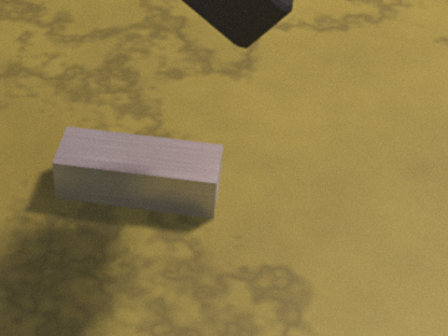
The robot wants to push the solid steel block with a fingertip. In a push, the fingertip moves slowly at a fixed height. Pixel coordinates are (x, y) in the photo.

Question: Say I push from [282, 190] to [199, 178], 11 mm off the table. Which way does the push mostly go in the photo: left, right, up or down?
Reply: left

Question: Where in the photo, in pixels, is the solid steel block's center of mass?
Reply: [138, 171]

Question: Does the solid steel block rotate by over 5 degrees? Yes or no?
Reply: No
